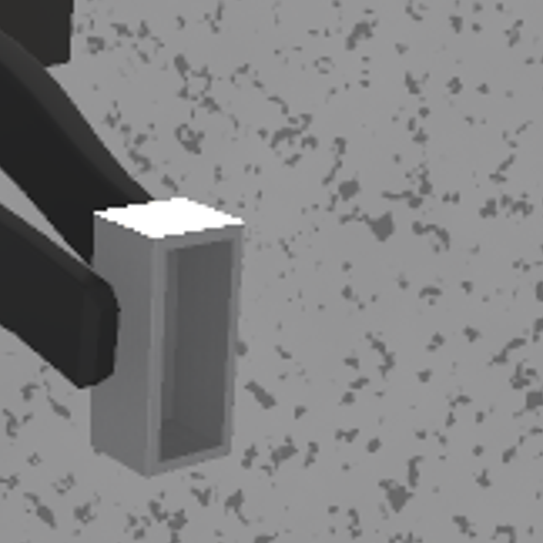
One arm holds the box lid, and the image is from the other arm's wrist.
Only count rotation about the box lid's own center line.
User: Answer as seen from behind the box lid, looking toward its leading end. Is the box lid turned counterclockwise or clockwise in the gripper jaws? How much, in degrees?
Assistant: 3.6° counterclockwise
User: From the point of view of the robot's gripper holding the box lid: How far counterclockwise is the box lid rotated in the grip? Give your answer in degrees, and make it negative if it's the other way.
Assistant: 3.6
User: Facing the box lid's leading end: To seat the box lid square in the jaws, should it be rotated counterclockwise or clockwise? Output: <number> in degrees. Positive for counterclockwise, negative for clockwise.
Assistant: 3.6
